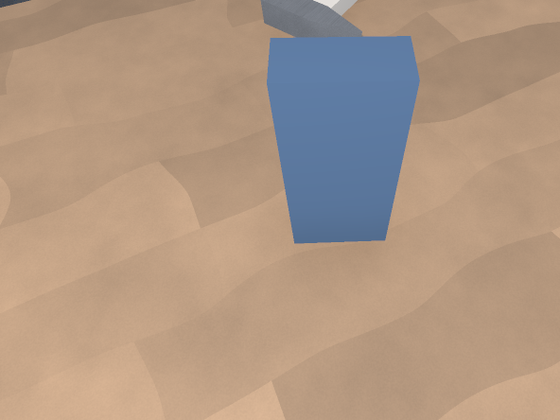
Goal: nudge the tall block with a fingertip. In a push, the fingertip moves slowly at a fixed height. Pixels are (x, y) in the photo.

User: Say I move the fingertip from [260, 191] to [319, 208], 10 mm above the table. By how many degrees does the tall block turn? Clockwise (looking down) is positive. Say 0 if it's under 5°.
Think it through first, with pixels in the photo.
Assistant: In the photo, it goes mostly right.
The center of mass is at [340, 161]. Projected to the push's height, it's at [339, 214].
The push's line passes through the center of mass.
Pushing right, through the center of mass, slides it with almost no turn.
Answer: 0
